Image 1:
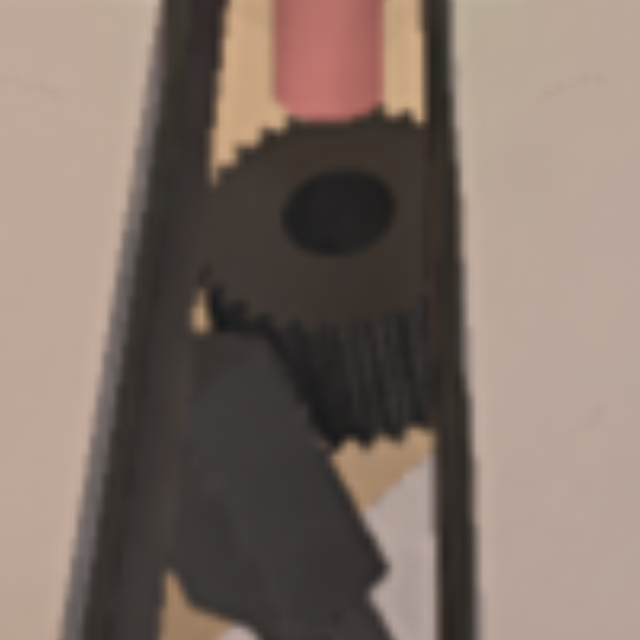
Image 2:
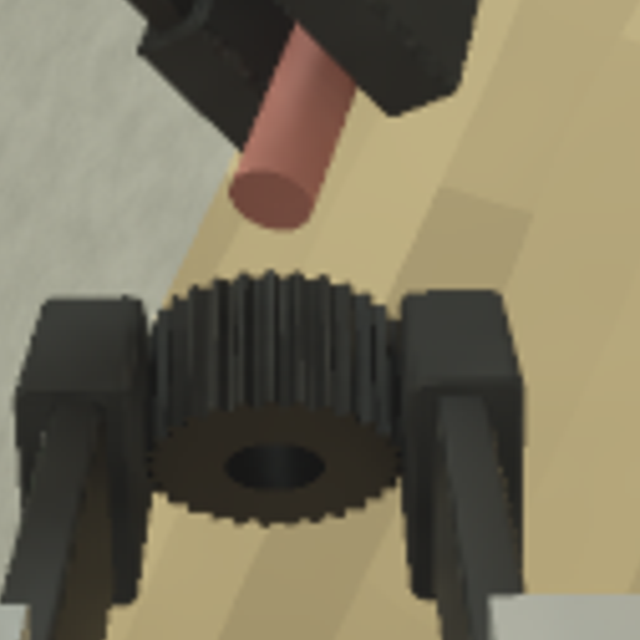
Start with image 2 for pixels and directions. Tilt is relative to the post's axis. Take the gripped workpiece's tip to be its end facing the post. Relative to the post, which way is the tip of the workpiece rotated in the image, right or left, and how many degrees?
Left, 17 degrees

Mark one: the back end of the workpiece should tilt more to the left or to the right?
left

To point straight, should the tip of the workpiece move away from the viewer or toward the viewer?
away

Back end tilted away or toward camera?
away

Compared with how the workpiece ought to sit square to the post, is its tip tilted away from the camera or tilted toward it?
Toward it

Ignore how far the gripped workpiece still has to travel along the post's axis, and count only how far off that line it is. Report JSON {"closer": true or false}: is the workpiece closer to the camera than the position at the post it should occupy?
{"closer": false}

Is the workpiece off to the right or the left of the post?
It's off to the right.

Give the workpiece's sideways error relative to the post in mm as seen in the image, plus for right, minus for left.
+4.6 mm

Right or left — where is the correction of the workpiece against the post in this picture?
Left
